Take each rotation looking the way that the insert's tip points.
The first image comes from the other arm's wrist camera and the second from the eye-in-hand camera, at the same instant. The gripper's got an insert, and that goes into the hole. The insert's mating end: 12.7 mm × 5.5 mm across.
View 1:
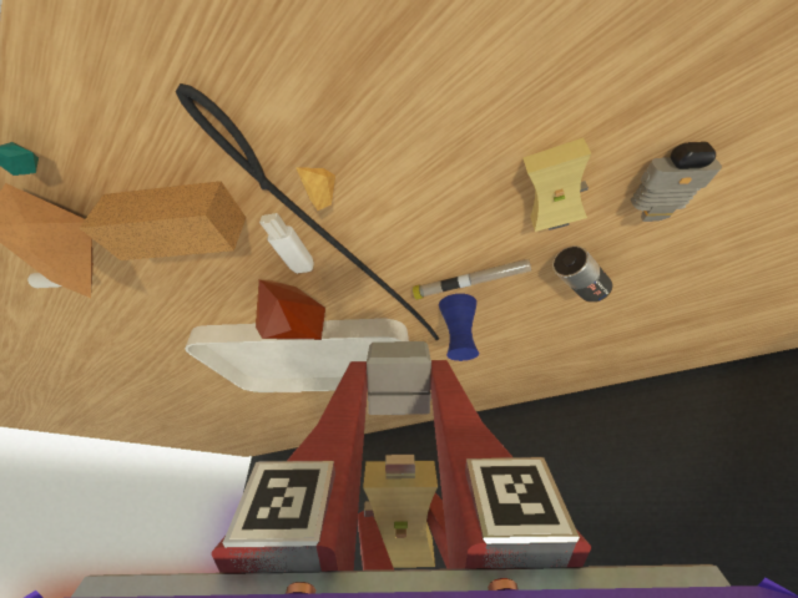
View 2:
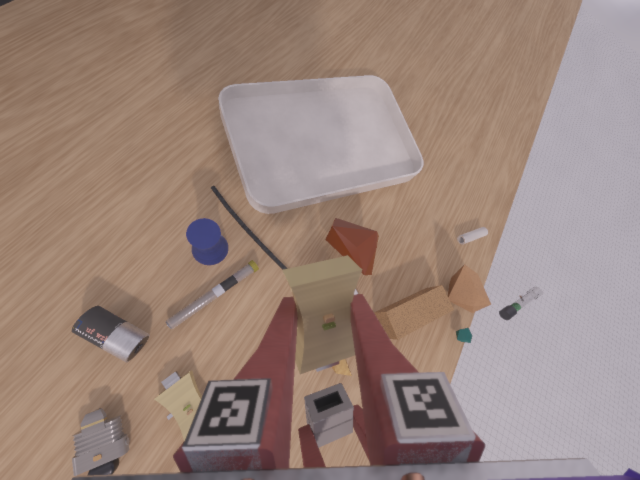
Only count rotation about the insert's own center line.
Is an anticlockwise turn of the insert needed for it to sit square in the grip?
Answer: No
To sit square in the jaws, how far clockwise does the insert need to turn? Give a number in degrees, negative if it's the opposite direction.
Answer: +19.7
